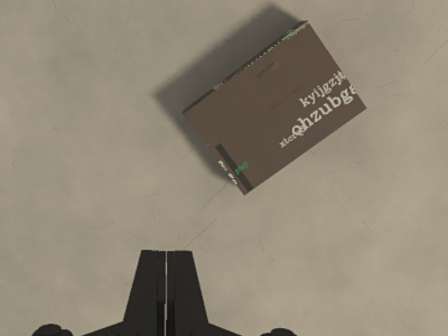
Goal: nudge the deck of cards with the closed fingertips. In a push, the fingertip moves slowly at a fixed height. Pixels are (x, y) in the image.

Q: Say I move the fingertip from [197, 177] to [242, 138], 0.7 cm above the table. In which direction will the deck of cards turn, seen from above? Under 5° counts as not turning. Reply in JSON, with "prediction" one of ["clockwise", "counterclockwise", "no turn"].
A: {"prediction": "no turn"}
